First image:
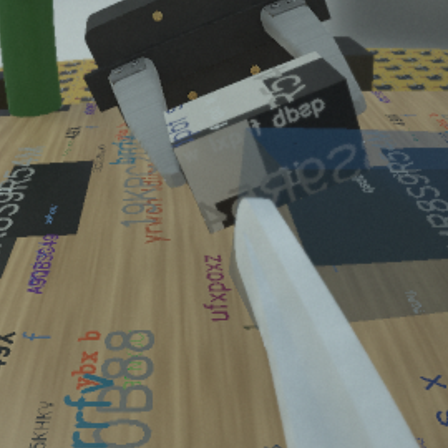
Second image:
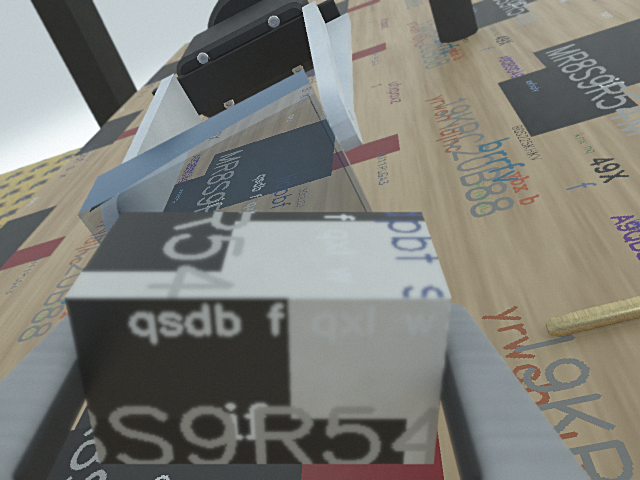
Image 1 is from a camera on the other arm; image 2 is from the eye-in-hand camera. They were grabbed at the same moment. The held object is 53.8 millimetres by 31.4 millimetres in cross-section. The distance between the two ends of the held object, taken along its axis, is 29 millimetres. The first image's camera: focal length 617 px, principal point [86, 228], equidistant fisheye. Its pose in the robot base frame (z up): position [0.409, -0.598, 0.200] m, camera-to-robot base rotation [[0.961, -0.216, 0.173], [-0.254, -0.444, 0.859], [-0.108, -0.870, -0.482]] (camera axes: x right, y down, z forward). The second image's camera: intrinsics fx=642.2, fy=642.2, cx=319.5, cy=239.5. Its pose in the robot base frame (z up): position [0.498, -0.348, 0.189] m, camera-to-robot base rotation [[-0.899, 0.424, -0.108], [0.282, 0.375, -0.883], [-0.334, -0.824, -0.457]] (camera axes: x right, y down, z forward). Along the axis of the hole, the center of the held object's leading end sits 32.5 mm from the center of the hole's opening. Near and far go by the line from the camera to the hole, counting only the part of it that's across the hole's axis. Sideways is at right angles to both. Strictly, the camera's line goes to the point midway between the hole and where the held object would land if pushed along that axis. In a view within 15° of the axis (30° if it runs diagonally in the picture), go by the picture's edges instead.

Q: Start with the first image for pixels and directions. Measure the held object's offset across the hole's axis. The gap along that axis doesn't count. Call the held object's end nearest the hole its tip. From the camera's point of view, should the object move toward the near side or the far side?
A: Toward the far side.
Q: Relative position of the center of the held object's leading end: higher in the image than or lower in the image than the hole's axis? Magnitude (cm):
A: lower, 0.65 cm
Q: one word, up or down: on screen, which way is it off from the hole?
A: down
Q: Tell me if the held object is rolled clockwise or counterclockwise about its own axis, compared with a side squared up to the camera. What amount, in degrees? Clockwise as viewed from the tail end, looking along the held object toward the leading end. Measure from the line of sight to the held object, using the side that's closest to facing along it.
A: counterclockwise, 9 degrees
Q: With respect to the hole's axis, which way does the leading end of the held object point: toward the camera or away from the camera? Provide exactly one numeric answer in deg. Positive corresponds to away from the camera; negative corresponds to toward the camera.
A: -2
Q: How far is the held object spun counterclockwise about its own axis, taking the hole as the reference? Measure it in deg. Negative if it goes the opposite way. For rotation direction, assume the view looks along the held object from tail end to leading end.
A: -26
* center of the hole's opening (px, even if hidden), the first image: [349, 201]
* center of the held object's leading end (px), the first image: [277, 159]
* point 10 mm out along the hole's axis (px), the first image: [333, 184]
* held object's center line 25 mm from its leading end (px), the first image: [258, 127]
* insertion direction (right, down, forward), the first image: [0.07, 0.47, -0.88]
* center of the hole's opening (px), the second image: [234, 222]
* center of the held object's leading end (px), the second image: [274, 286]
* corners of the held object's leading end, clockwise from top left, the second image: [122, 211], [421, 211], [410, 353], [143, 353]
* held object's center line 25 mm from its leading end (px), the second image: [264, 369]
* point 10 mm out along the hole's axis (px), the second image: [234, 242]
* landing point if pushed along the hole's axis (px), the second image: [267, 215]
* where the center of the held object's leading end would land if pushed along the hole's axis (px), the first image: [321, 209]
